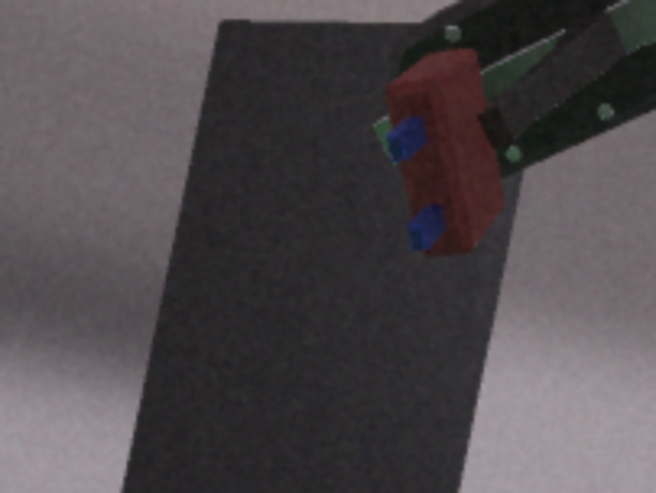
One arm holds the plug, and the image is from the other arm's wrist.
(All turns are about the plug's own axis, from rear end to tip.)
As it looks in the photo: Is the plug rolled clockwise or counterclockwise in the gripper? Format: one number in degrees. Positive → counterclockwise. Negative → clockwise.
-16.7
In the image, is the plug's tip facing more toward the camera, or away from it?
Toward
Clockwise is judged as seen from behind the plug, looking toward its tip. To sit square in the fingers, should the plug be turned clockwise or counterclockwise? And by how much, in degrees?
Clockwise, 16.7 degrees
